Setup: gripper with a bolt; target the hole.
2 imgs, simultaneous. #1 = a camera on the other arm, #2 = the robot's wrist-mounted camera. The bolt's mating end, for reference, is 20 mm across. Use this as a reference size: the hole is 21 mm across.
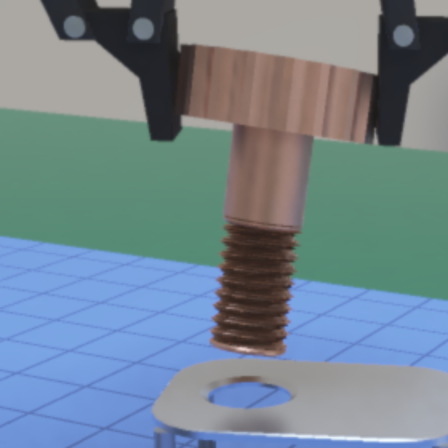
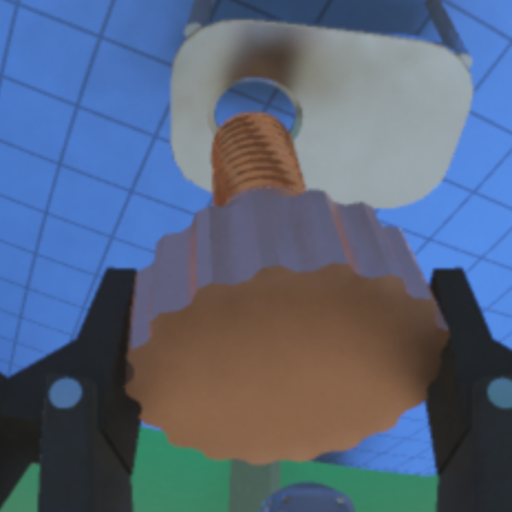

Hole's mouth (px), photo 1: [249, 391]
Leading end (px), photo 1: [247, 348]
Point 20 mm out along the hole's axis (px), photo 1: [247, 315]
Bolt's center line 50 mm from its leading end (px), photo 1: [272, 144]
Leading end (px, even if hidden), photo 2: [251, 146]
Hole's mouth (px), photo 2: [254, 118]
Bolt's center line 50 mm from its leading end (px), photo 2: [275, 294]
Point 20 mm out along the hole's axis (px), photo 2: [251, 170]
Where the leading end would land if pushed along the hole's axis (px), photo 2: [253, 118]
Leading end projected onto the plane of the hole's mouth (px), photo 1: [248, 391]

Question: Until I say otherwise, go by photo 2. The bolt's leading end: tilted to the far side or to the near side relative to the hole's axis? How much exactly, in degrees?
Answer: Far side, 9 degrees

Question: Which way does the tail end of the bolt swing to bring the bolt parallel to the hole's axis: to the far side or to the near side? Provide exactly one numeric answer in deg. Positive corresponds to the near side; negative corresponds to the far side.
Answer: -9

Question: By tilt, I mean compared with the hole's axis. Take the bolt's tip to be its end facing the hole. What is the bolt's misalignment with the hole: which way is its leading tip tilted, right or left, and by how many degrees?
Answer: Left, 7 degrees
